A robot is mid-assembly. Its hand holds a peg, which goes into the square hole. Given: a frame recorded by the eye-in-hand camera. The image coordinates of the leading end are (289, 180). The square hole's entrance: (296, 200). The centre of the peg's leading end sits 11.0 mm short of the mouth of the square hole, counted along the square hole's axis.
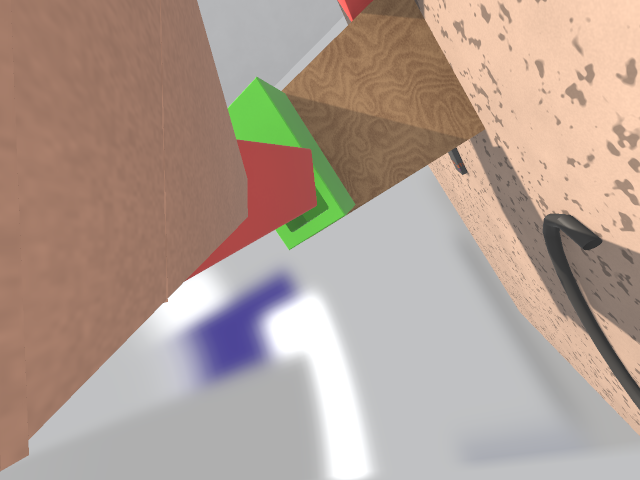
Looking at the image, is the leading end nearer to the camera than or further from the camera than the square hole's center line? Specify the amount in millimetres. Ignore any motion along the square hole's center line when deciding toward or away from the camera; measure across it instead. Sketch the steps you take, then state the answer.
Leading end at (289, 180), square hole at (296, 200)
Gap along the axis ≈ 11.0 mm
Pushed straight in, it lands at (296, 179)
Its miss has a component of 6.9 px nearer to the camera
Scale that way ≈ 1.59 px/mm
Offset = 6.9 / 1.59 = 4.3 mm
=> 4.3 mm nearer

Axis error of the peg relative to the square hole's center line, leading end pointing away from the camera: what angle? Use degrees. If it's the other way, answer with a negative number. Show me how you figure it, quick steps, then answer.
If it were straight, the peg would be seen about 24° from end-on
It's seen about 24° from end-on
Its back end leans 24 - 24 = 0°
=> 0

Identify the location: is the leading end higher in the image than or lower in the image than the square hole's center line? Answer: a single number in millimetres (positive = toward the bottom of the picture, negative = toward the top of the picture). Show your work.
Leading end at (289, 180), square hole at (296, 200)
Gap along the axis ≈ 11.0 mm
Pushed straight in, it lands at (296, 179)
Its miss has a component of 20.1 px toward the top of the picture
Scale that way ≈ 1.76 px/mm
Offset = 20.1 / 1.76 = 11.4 mm
=> -11.4

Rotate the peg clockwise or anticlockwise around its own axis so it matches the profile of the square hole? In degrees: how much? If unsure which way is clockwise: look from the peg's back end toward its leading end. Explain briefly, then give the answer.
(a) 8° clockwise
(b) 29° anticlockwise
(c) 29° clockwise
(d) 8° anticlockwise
Across its leading end, its midline runs from (285, 154) to (292, 205)
Matched to the square hole, that would run from (275, 159) to (303, 201)
So it's rolled about 29° clockwise
=> b

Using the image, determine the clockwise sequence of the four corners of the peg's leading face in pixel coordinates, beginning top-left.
(262, 157), (309, 151), (315, 204), (270, 206)

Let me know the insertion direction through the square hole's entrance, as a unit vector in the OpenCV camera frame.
[0.28, -0.30, 0.91]

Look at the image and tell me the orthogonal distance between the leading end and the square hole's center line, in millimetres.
12.2
